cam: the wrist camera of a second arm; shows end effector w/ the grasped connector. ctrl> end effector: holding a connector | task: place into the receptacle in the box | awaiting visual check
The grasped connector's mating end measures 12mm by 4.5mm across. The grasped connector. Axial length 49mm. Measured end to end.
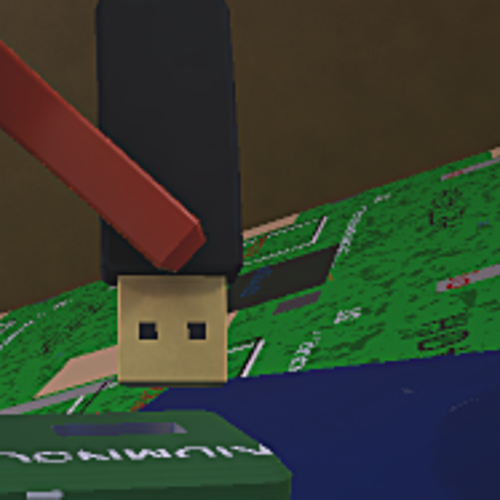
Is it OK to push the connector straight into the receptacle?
Not yet. Swing the connector's back end 17° towards the camera, pivoting on its tip. Turn it 13° counterclockwise, as seen from its back end. Shift the connector 5 mm left and 18 mm towards the camera. Then guide it straight in.
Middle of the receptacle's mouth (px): x=118, y=429
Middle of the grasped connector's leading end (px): x=171, y=385
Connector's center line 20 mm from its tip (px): x=169, y=208
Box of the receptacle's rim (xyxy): [49, 421, 188, 436]
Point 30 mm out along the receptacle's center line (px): x=122, y=102
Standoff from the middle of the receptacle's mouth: 1 mm
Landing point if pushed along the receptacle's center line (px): x=171, y=392
